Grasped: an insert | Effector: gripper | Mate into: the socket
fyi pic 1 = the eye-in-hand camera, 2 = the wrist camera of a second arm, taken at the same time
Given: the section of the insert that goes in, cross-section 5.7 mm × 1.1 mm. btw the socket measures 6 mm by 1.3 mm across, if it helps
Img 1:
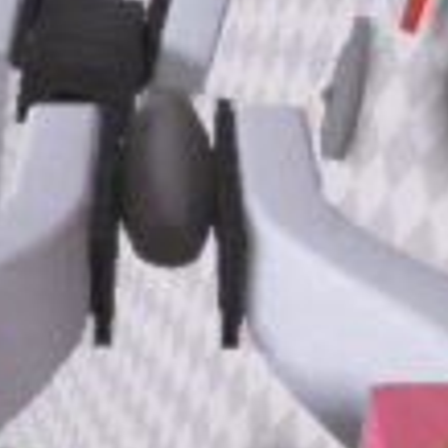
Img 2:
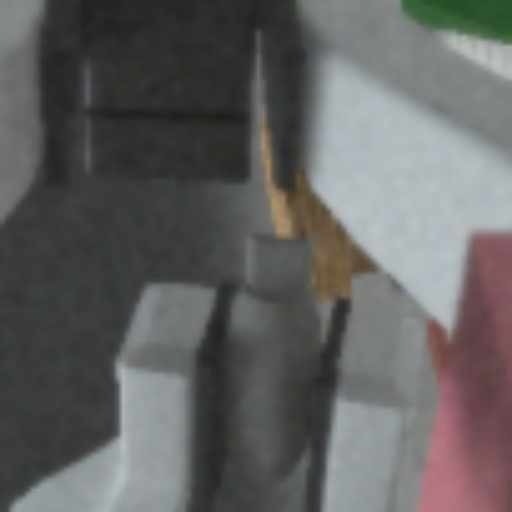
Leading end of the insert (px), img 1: (167, 90)
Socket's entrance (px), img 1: (76, 100)
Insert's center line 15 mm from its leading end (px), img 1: (167, 159)
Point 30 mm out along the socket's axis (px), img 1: (53, 249)
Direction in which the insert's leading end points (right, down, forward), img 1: [0.01, -0.49, 0.87]
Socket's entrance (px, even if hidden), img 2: (171, 153)
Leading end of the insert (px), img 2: (280, 239)
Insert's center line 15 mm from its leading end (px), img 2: (272, 361)
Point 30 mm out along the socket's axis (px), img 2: (171, 390)
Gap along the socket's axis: 5 mm
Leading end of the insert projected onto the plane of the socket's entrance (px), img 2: (283, 195)
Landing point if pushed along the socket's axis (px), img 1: (167, 71)
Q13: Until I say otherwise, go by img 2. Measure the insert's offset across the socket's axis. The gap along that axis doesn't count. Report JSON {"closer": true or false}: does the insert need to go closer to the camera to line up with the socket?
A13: {"closer": false}
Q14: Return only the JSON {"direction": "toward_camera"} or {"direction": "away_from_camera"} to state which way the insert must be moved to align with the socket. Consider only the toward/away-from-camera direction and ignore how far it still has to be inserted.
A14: {"direction": "away_from_camera"}
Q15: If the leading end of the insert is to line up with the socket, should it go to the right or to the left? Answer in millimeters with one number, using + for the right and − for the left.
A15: -9
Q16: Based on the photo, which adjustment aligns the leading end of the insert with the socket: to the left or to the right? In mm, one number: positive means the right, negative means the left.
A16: -9
